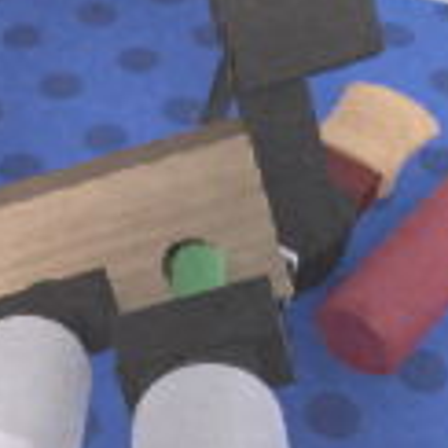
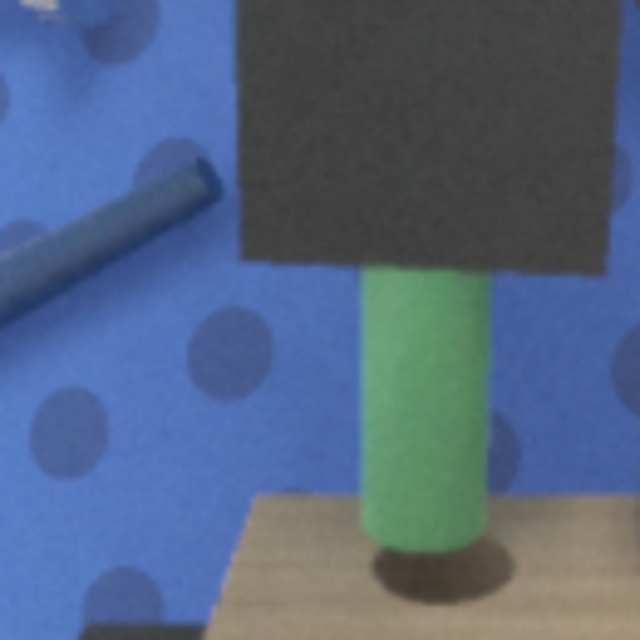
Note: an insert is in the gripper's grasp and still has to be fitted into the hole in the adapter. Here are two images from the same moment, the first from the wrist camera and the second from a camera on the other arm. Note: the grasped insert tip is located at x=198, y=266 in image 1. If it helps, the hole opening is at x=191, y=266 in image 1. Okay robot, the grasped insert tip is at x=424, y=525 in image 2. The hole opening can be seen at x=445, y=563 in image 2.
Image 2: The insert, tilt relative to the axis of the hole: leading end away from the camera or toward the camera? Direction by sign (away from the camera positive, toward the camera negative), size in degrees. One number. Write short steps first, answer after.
If it were straight, the insert would be seen about 59° from end-on
It's seen about 65° from end-on
Its tail end leans 65 - 59 = 6° away from the camera, so its leading end points toward the camera
So: -6
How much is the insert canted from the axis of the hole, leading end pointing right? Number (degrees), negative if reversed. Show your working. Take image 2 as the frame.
Leading end at x=424, y=525
20 mm back along its center line: x=429, y=203
If it were straight, that would be at x=411, y=213
The difference has a component of 18.4 px right
At about 17.96 px/mm, that's 18.4 / 17.96 = 1.0 mm
Its tail end leans asin(1.0 / 20) = 3° that way, so its leading end points left
So: -3
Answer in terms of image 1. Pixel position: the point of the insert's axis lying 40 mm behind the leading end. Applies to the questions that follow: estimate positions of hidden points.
x=207, y=411
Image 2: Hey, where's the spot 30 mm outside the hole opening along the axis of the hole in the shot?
x=429, y=86
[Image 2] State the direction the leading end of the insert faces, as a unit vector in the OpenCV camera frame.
[-0.04, 0.95, 0.30]
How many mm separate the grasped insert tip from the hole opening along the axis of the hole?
3.0 mm
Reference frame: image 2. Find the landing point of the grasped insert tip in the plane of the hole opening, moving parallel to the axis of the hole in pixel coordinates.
x=425, y=568
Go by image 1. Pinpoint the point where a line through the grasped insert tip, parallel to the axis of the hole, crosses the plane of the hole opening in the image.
x=197, y=260
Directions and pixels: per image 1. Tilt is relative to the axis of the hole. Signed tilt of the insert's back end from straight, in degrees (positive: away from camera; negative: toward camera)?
+7°
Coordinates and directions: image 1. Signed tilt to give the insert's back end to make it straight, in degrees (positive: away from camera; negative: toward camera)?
-7°
